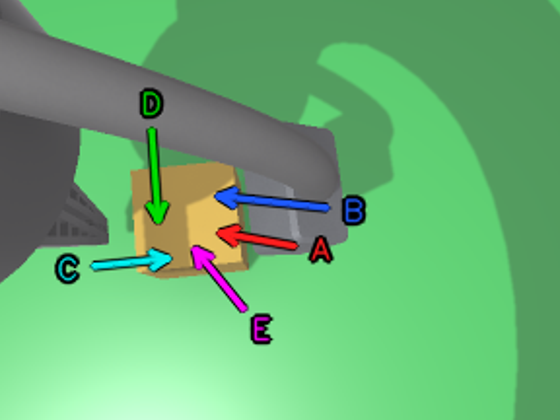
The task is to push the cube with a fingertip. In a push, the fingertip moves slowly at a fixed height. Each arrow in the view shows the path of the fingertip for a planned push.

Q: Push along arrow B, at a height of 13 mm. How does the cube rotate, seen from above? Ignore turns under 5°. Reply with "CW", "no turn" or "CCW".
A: CCW
